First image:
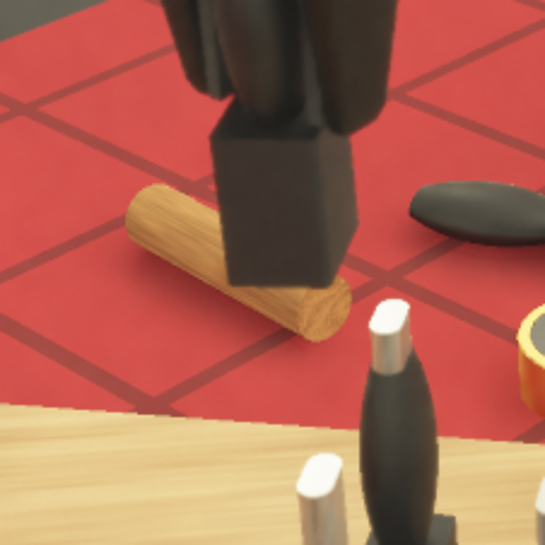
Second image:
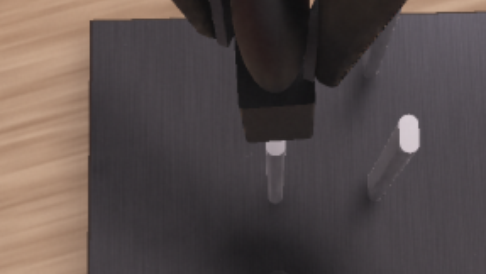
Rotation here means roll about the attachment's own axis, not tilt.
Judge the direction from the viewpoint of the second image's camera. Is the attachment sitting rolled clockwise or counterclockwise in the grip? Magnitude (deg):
27 degrees counterclockwise
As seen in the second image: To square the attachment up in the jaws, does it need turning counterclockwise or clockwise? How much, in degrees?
27 degrees clockwise
